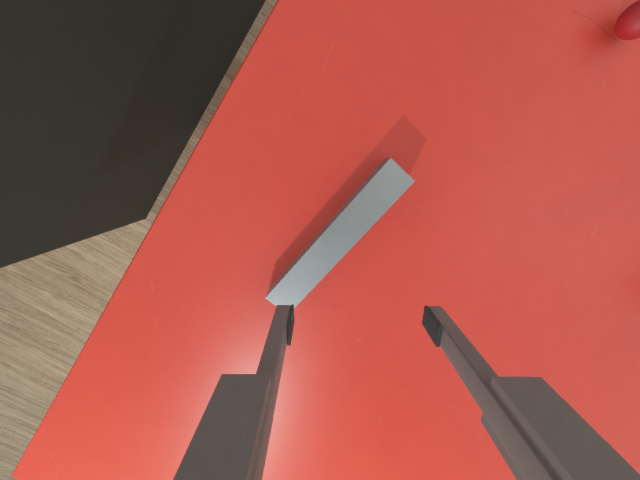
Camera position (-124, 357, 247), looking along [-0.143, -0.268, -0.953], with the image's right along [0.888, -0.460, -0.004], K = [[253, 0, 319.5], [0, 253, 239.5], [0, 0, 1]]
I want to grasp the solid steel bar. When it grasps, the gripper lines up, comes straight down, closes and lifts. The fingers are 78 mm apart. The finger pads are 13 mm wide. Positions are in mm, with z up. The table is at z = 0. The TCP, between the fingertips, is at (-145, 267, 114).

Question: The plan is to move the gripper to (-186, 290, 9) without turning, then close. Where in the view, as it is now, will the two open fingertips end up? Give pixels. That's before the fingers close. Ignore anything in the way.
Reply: (257, 250) and (335, 251)

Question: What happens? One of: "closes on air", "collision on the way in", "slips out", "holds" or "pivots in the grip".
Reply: collision on the way in

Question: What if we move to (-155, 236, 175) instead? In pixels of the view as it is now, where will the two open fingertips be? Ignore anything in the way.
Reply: (295, 465) and (483, 467)

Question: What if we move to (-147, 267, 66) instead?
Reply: (298, 278) and (397, 279)

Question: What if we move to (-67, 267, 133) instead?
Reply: (428, 273) and (586, 274)

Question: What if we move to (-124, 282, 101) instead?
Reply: (313, 270) and (437, 271)

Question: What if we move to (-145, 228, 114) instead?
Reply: (323, 359) and (444, 360)

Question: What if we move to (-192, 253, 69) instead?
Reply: (257, 317) and (352, 317)

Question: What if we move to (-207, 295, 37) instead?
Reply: (228, 267) and (314, 267)

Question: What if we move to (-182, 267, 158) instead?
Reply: (214, 399) and (382, 401)
